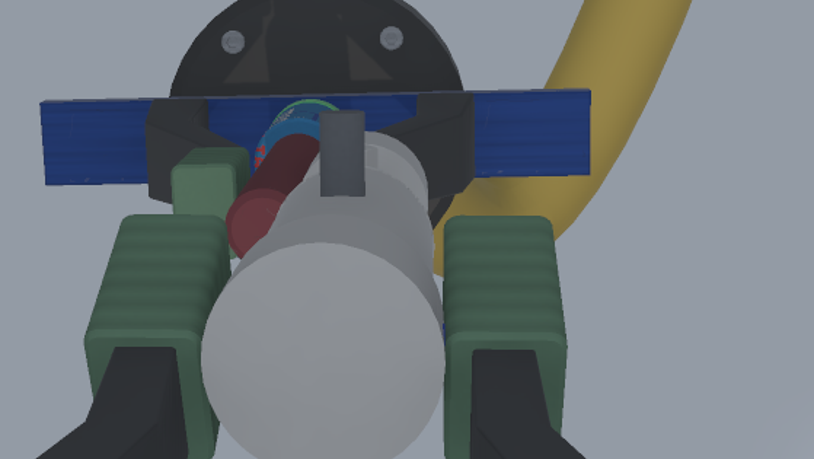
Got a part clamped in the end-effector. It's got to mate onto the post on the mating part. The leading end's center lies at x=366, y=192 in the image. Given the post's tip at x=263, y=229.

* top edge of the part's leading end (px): x=366, y=131
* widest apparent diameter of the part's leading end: 123 px
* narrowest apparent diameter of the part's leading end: 120 px
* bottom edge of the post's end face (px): x=263, y=260
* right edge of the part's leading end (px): x=427, y=193
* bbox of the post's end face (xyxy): [231, 198, 295, 260]
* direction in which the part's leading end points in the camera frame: [0.05, -0.19, 0.98]

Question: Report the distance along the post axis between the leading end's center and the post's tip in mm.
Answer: Can't tell exactly from nearly end-on: about 4 to 26 mm. A side view would help.
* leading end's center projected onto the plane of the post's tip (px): x=368, y=183
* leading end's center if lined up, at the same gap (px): x=257, y=239
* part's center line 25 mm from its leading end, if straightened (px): x=357, y=229

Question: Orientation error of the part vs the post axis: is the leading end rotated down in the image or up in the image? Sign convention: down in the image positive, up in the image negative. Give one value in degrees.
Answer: +1

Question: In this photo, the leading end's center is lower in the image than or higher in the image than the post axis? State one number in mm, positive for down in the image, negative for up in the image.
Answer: -7

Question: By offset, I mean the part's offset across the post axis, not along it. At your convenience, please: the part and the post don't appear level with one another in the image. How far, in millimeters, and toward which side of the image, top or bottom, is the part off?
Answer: Toward the top, 7 mm

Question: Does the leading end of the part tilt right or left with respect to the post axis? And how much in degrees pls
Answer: 0°
